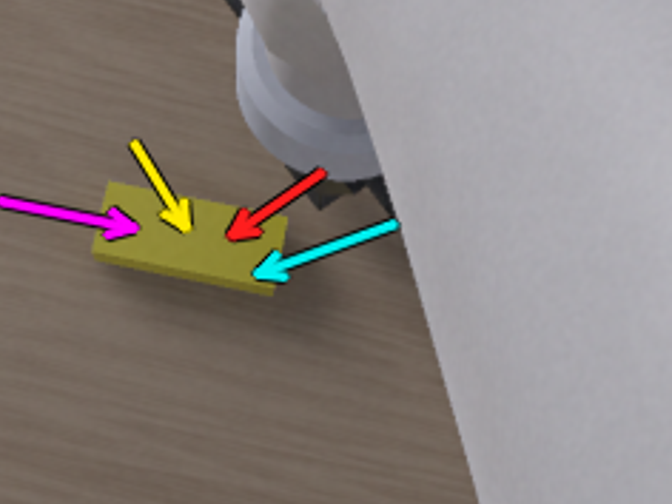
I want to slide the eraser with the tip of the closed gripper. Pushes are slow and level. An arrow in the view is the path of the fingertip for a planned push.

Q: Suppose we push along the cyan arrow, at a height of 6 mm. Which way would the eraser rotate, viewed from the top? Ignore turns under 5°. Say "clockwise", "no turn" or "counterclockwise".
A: clockwise
